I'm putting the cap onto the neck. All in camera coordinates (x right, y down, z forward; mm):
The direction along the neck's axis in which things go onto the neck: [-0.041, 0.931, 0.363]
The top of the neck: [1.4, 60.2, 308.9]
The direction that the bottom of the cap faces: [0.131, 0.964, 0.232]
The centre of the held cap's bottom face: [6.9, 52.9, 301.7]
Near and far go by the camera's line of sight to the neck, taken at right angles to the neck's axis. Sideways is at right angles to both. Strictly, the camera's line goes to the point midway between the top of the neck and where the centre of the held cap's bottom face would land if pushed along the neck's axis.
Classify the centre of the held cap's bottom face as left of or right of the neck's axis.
Right
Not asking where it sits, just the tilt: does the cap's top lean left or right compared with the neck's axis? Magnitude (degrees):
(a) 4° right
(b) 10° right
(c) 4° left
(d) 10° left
d
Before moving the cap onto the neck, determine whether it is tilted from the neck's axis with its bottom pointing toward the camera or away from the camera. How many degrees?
Toward, 7°
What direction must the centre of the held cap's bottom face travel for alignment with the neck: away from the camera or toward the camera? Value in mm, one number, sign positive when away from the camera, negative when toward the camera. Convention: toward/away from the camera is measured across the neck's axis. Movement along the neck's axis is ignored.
3.8
